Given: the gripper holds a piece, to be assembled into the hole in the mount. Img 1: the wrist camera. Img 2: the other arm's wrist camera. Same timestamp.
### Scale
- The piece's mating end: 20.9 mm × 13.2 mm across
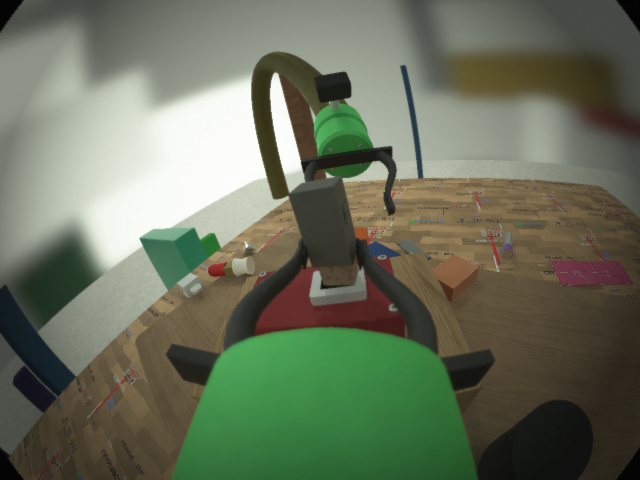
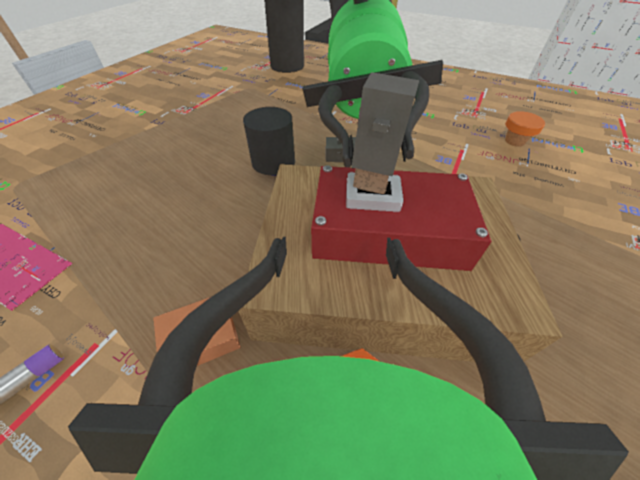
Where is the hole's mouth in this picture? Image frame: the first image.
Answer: (337,280)
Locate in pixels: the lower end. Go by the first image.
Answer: (341,279)
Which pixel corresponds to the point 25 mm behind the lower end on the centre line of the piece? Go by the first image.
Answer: (332,246)
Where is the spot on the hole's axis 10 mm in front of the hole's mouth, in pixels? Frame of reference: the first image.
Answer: (334,268)
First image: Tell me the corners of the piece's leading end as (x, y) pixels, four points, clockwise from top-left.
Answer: (329,273), (357,272), (354,285), (324,285)
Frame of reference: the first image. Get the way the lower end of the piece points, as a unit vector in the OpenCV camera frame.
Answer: [0.26, 0.86, 0.44]
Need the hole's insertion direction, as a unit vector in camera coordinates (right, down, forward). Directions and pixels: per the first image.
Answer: [0.22, 0.86, 0.45]
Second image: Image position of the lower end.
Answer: (370,184)
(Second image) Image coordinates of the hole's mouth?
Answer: (374,186)
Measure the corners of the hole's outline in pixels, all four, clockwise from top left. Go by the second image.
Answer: (358,179), (390,181), (391,194), (358,192)
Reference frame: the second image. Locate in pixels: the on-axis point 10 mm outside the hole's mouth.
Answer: (376,174)
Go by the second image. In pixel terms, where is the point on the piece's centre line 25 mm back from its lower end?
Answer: (377,152)
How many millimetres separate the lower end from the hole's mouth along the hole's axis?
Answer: 1.0 mm
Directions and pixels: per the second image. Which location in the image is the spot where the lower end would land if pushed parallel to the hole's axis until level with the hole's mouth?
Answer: (370,186)
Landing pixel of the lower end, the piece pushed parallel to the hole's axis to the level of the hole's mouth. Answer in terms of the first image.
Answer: (341,280)
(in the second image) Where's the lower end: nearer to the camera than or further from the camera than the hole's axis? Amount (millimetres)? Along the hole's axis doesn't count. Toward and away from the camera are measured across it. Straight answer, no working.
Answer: 0.2 mm further
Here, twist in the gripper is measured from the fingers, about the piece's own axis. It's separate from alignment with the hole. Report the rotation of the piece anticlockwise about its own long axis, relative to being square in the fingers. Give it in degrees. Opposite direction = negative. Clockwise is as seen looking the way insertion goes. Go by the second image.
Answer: -14
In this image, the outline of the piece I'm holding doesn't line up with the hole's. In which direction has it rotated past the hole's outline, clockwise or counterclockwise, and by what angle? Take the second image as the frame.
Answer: Clockwise, 13°.
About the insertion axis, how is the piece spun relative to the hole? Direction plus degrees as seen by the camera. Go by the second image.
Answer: CW 13°
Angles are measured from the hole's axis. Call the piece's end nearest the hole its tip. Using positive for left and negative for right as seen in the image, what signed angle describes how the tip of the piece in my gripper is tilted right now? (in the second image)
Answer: 2°
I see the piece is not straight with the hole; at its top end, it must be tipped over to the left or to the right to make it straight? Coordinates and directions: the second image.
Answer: It must be tipped to the left.
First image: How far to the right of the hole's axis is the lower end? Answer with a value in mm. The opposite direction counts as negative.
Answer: 2.7
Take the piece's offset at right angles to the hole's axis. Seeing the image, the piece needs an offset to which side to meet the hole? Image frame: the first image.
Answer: The left
